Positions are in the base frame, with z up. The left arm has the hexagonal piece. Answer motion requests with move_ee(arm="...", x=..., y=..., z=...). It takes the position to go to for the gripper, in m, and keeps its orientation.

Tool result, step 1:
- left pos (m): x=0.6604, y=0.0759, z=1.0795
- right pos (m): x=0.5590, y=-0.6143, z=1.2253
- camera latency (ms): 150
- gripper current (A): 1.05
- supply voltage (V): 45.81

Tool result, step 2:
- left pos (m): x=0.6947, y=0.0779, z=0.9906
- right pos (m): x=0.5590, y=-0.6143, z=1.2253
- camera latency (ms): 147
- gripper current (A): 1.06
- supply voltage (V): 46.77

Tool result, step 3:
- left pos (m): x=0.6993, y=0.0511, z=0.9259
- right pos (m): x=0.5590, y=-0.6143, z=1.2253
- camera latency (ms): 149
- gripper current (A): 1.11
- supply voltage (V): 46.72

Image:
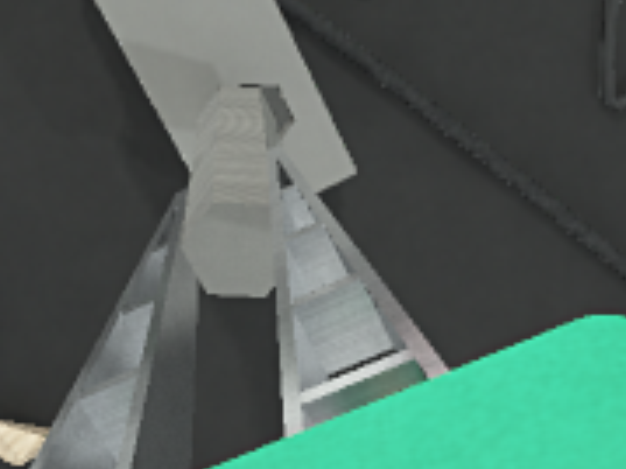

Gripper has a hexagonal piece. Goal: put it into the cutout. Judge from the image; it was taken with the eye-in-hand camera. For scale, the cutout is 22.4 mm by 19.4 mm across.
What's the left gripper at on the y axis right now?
0.0511

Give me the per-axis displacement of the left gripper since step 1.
x=0.0389, y=-0.0248, z=-0.1536

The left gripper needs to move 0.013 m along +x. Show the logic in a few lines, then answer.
Now at x=0.6993, y=0.0511, z=0.9259
Move by x=0.0130, y=0.0000, z=0.0000
x: 0.6993 + 0.0130 = 0.7123
y: 0.0511 + 0.0000 = 0.0511
z: 0.9259 + 0.0000 = 0.9259
Final answer: move_ee(arm="left", x=0.7123, y=0.0511, z=0.9259)
